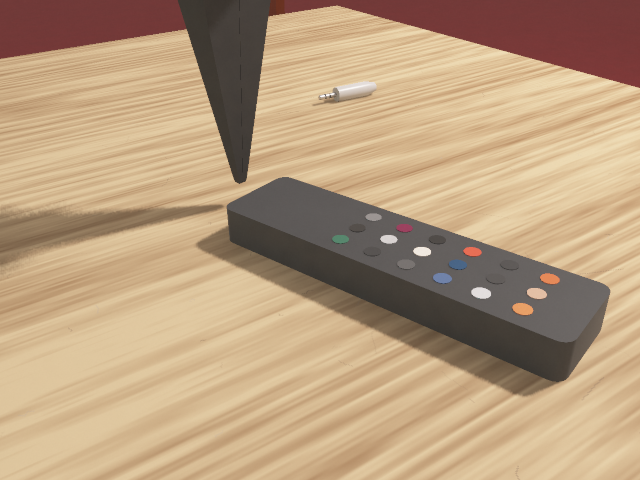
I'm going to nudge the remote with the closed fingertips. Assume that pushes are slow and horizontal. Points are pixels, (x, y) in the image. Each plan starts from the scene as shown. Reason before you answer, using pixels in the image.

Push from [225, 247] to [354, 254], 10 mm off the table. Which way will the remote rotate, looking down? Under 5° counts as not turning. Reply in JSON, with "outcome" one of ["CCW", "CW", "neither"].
Center of mass: [396, 260]
Looking along the push, its line passes 1 mm left of the center of mass.
The fingertip meets that side 58° from head-on, so it slides along it, and the force ends up left of the center of mass.
That turns it clockwise.
Answer: {"outcome": "CW"}

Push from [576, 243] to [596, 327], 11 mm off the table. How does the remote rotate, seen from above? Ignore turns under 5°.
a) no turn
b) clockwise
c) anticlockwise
Center of mass: [396, 260]
Looking along the push, its line passes 74 mm left of the center of mass.
Pushing on the left turns it clockwise.
Answer: b

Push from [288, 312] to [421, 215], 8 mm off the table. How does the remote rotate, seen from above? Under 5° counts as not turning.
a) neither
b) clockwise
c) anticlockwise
Center of mass: [396, 260]
Looking along the push, its line passes 12 mm left of the center of mass.
Pushing on the left turns it clockwise.
Answer: b
